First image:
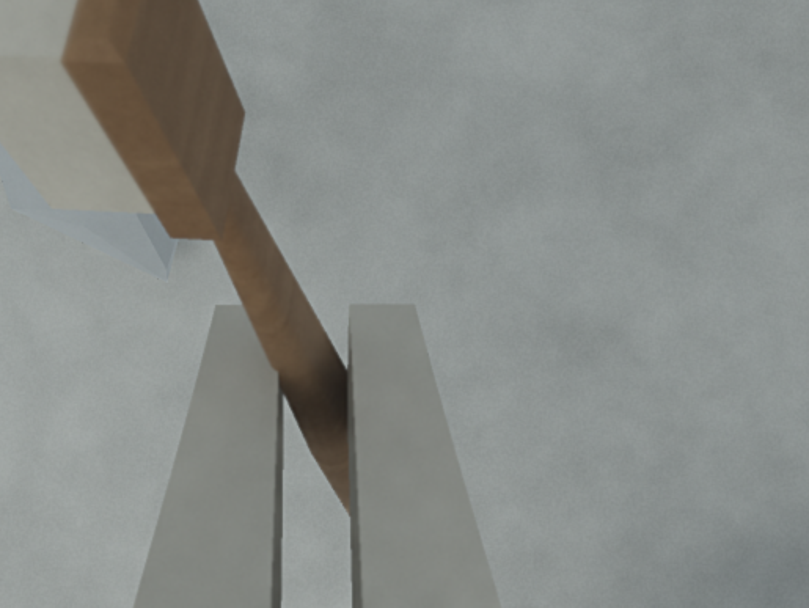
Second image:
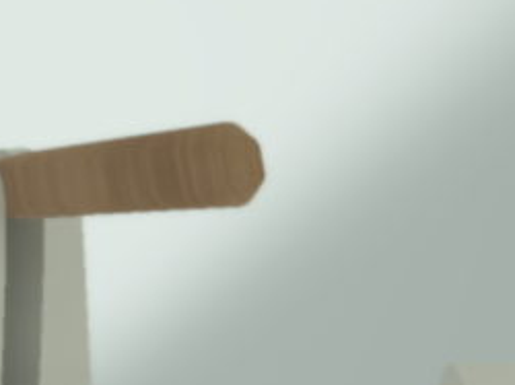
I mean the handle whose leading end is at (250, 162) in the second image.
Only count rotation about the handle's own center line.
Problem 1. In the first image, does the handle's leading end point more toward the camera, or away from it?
Away

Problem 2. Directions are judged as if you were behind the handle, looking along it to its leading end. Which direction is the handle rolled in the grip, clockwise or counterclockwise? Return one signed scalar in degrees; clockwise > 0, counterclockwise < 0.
8

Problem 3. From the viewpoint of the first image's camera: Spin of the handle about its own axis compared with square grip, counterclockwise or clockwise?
Clockwise

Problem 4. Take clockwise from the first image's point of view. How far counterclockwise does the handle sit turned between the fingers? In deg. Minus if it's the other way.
-8

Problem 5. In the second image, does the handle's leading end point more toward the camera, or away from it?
Toward
